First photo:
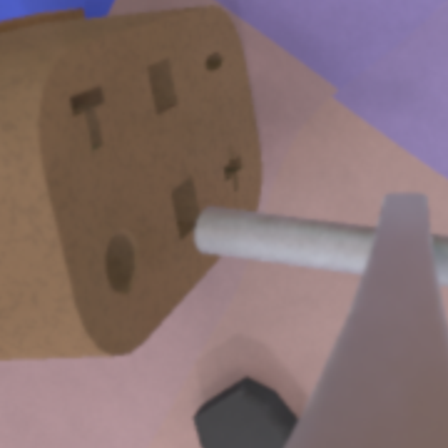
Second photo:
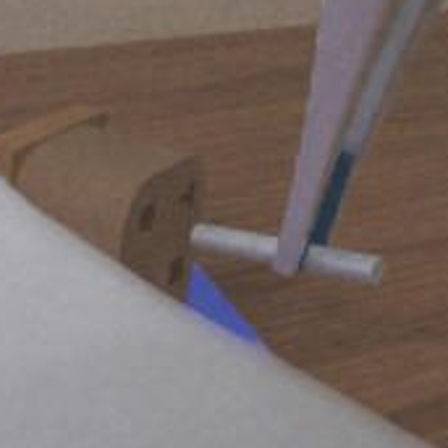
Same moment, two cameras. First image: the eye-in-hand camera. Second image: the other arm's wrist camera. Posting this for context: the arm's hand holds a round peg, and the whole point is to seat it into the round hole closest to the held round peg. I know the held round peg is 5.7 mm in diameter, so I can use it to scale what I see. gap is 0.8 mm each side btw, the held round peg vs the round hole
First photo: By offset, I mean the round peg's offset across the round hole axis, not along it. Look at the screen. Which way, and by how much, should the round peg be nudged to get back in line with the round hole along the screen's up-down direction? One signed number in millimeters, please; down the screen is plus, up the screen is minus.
+3.4 mm

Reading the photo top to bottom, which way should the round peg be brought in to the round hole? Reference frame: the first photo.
Toward the bottom

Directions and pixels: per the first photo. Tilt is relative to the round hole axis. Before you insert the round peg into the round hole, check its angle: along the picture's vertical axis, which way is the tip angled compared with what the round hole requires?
Up

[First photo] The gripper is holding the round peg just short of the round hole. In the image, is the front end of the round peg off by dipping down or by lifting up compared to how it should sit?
up

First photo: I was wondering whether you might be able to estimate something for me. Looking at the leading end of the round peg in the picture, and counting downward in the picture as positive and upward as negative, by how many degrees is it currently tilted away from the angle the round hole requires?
-10°

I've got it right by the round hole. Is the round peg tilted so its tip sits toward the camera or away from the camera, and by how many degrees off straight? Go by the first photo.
Tip away from the camera, 6°
